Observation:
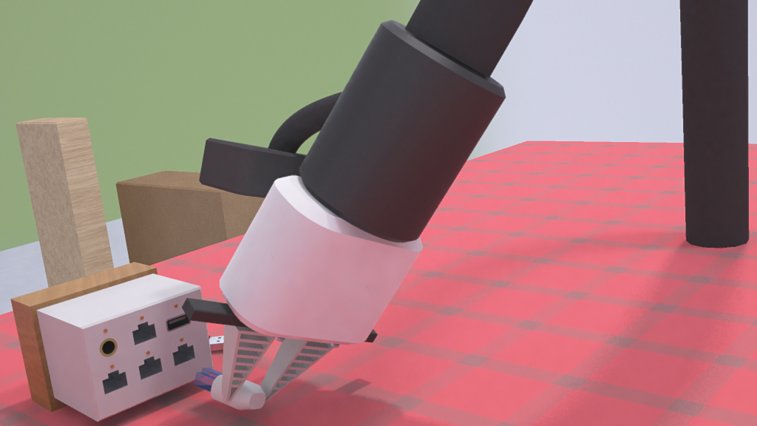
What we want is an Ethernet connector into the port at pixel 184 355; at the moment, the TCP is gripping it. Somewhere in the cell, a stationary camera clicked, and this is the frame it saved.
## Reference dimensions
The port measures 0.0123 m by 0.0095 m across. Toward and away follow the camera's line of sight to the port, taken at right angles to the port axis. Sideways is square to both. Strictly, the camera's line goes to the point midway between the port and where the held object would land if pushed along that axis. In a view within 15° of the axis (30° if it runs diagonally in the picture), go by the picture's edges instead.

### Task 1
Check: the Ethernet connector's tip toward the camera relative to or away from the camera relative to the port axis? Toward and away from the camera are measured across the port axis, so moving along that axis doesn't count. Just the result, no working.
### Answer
away

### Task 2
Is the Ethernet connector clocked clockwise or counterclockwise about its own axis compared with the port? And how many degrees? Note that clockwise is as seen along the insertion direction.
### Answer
clockwise, 24°

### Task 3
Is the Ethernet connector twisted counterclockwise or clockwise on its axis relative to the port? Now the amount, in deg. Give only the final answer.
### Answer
clockwise, 24°

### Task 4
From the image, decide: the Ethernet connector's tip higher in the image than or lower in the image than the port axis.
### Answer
lower

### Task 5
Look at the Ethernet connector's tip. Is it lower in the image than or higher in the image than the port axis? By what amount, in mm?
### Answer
lower, 7.1 mm

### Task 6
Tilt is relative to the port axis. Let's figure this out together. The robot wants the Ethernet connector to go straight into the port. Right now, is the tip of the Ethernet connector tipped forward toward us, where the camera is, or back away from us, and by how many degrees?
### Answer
Forward toward us, 10 degrees.

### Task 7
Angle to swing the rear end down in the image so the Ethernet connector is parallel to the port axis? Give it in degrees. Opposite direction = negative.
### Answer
-1

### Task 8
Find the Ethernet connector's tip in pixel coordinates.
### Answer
(203, 378)

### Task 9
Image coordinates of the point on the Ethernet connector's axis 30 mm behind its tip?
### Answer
(244, 395)

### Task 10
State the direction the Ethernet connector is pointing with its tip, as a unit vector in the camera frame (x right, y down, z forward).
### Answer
[-0.80, -0.17, 0.58]

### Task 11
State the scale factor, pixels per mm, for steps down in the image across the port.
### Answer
2.0

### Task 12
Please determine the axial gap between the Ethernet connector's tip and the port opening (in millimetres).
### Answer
15.2 mm

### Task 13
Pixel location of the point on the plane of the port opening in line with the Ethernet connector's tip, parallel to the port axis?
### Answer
(186, 371)
